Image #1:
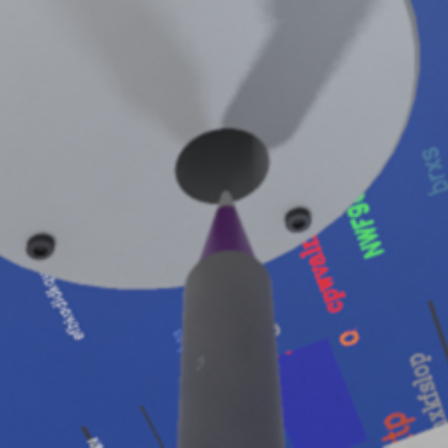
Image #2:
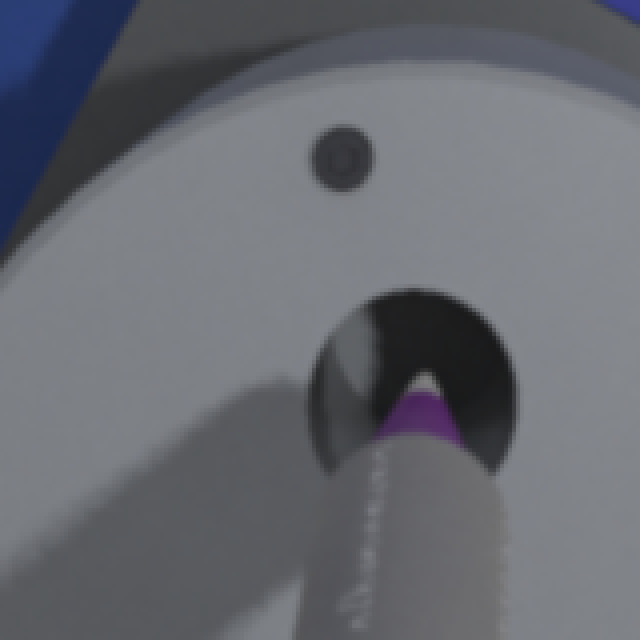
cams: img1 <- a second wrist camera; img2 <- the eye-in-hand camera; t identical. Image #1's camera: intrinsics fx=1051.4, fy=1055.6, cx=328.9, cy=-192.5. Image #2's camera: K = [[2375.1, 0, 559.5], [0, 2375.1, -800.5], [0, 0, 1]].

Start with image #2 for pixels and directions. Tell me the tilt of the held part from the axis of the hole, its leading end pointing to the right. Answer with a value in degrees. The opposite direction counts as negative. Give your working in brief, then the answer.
Leading end at (424, 382)
30 mm back along its center line: (409, 544)
If it were straight, that would be at (417, 462)
The difference has a component of 6.4 px to the left
At about 13.17 px/mm, that's 6.4 / 13.17 = 0.5 mm
Its tail end leans asin(0.5 / 30) = 1° that way, so its leading end points to the right
Answer: 1
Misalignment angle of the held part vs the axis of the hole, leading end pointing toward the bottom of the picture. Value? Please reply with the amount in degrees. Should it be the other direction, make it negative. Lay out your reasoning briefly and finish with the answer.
Leading end at (424, 382)
30 mm back along its center line: (409, 544)
If it were straight, that would be at (417, 462)
The difference has a component of 83.7 px toward the bottom of the picture
At about 14.63 px/mm, that's 83.7 / 14.63 = 5.7 mm
Its tail end leans asin(5.7 / 30) = 11° that way, so its leading end points toward the top of the picture
Answer: -11
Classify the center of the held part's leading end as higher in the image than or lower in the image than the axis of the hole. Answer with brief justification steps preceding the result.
Leading end at (424, 382), hole at (412, 403)
Gap along the axis ≈ 4.6 mm
Pushed straight in, it lands at (425, 371)
Its miss has a component of 31.9 px toward the top of the picture
Scale that way ≈ 12.2 px/mm
Offset = 31.9 / 12.2 = 2.6 mm
Answer: Higher
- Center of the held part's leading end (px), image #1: (225, 194)
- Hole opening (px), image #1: (222, 166)
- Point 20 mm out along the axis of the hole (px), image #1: (232, 242)
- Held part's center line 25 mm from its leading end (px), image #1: (227, 275)
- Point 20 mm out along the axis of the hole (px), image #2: (407, 455)
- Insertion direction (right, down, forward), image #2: [-0.04, 0.28, 0.96]
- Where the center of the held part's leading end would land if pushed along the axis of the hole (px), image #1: (223, 177)
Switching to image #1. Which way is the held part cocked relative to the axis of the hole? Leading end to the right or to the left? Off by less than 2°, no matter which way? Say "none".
Right
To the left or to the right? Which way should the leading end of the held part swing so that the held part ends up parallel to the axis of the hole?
Left
